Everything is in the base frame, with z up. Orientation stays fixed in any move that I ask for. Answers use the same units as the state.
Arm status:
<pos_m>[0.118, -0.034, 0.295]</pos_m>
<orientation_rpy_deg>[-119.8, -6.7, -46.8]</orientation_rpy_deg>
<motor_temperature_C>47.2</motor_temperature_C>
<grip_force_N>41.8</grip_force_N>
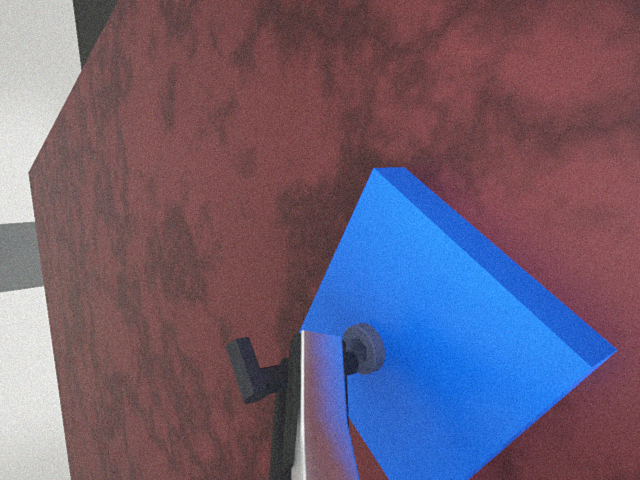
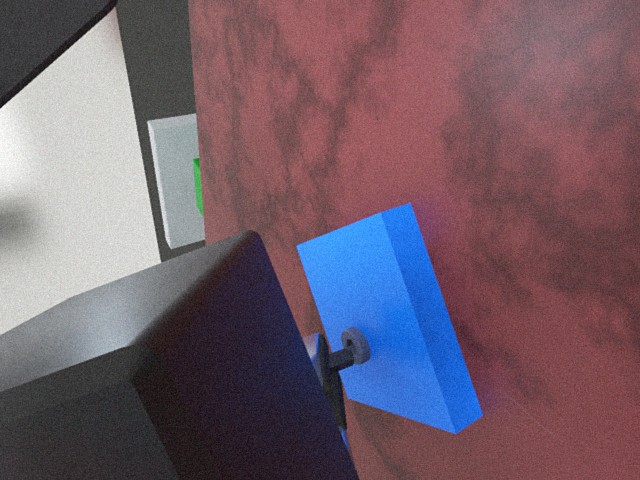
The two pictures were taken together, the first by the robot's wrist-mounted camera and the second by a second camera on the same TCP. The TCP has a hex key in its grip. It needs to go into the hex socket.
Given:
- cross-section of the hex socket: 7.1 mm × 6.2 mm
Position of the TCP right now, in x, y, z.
[0.118, -0.034, 0.295]

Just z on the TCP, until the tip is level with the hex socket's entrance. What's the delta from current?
[0.000, 0.000, -0.002]

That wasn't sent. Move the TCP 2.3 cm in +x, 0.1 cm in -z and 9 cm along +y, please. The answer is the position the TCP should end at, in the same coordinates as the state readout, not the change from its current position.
[0.141, 0.056, 0.294]

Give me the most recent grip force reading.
41.8 N
